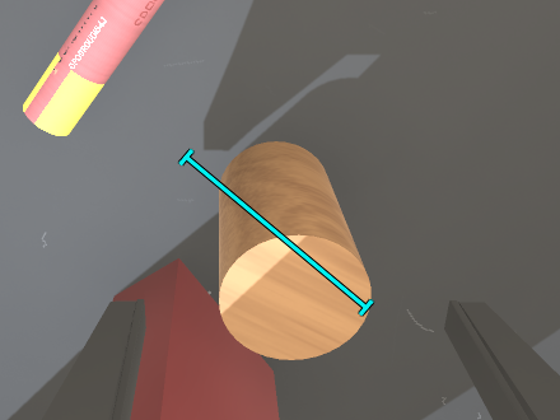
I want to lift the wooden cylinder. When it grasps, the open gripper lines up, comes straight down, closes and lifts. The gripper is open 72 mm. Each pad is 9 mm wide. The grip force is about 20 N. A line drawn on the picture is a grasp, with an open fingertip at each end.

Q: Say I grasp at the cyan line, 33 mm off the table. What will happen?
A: It's held firmly, and lifts cleanly.
